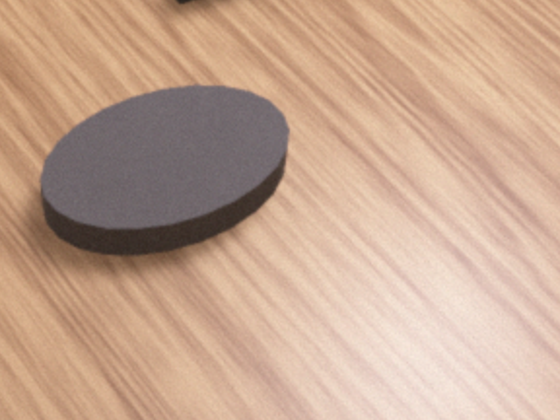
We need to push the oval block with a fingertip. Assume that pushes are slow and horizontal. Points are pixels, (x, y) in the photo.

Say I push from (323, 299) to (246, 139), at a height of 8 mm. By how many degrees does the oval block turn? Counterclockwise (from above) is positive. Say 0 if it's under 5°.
39
